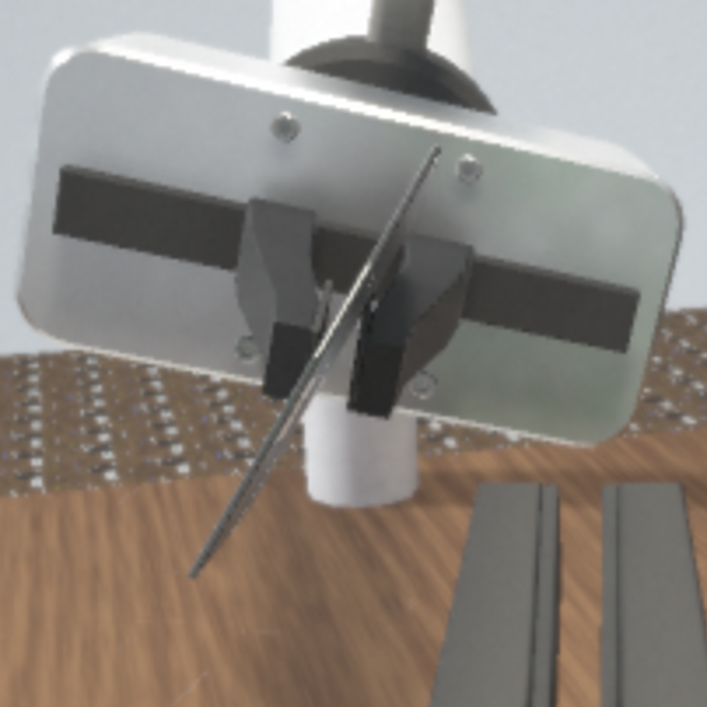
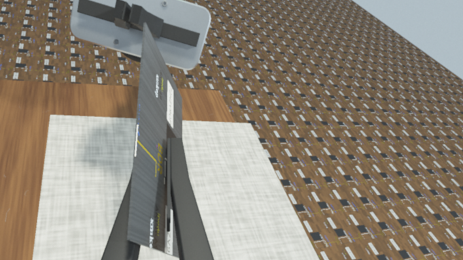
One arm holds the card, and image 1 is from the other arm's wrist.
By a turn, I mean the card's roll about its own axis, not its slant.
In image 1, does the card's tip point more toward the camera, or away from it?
Toward
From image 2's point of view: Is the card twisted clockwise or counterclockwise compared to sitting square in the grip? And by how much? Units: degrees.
Counterclockwise, 19 degrees
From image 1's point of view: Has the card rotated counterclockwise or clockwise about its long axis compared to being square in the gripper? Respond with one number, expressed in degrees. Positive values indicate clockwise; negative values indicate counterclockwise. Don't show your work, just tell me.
19
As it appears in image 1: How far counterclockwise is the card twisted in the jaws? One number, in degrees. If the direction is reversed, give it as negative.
-19
